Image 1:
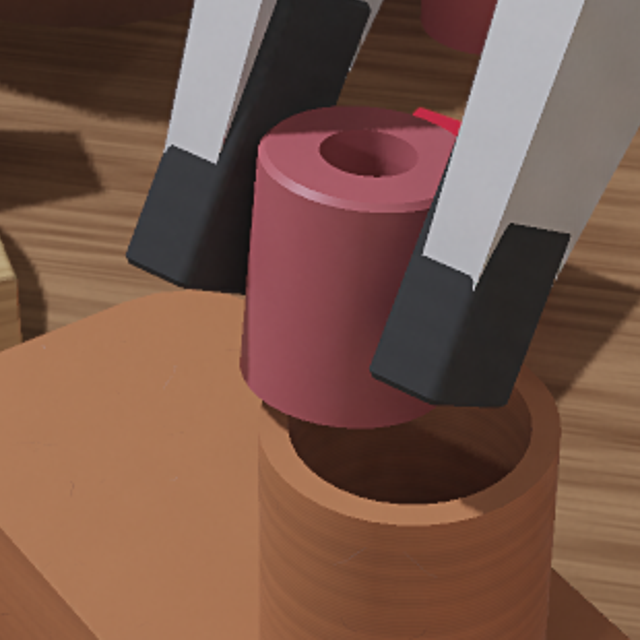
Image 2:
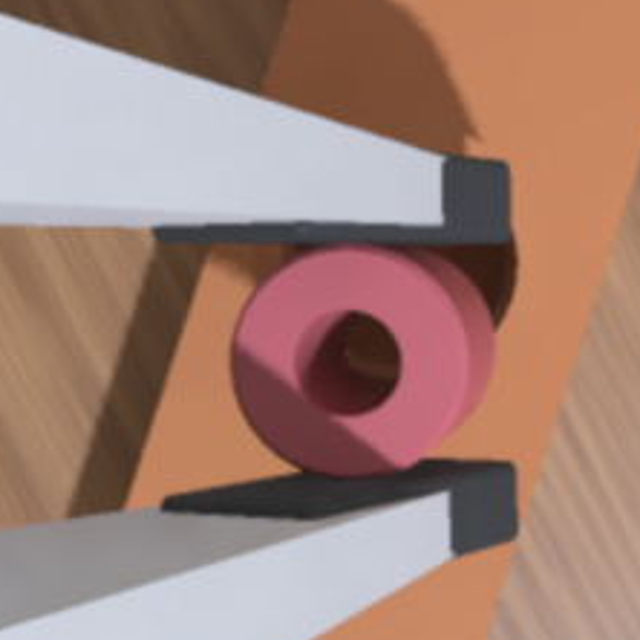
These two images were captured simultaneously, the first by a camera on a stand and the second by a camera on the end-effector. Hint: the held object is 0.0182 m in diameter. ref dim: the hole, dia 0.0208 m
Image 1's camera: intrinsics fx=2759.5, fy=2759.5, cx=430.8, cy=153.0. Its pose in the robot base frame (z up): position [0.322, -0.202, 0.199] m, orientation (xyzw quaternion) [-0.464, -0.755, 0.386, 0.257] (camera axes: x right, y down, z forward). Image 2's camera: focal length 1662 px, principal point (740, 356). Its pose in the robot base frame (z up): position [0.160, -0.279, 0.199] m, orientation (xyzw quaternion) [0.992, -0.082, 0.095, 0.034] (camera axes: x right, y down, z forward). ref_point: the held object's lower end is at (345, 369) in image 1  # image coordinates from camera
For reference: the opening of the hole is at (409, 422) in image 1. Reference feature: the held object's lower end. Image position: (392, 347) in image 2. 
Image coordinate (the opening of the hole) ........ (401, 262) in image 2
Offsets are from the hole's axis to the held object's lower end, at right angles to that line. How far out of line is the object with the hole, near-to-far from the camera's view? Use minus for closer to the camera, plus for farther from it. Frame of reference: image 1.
+5 mm

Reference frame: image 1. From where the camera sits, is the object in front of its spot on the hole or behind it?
behind

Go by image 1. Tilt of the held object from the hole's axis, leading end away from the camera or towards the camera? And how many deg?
7.2° towards

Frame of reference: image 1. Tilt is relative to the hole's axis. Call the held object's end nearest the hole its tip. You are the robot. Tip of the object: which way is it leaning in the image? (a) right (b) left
b

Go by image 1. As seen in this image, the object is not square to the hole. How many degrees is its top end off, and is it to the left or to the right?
4.4 degrees, to the right
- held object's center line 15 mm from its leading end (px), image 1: (361, 217)
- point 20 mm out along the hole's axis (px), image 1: (416, 232)
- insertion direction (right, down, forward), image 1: [-0.03, 0.82, 0.57]
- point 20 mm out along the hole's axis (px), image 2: (400, 262)
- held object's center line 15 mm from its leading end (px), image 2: (362, 358)
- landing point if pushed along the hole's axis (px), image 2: (392, 346)
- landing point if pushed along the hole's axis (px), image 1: (345, 382)
